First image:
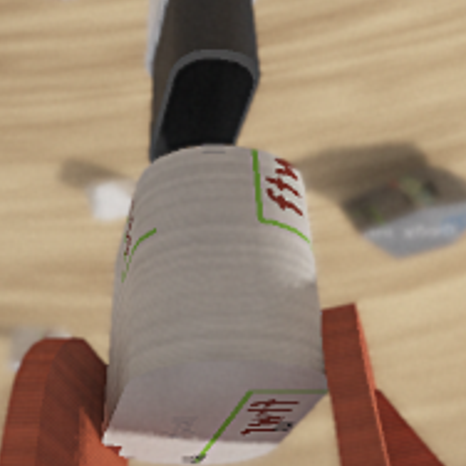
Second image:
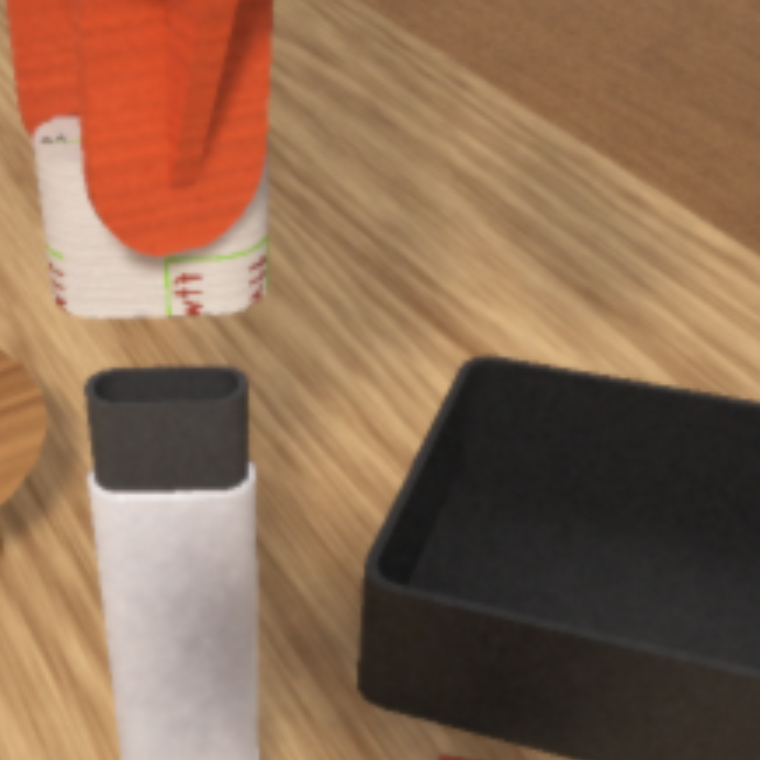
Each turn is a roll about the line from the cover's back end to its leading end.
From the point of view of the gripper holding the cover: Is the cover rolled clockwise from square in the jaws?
Yes
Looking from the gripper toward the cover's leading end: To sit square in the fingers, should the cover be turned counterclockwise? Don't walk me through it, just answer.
Yes
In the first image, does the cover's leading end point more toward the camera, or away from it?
Away
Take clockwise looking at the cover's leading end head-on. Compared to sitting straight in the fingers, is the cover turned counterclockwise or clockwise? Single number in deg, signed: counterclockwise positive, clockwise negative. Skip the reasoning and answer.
+25
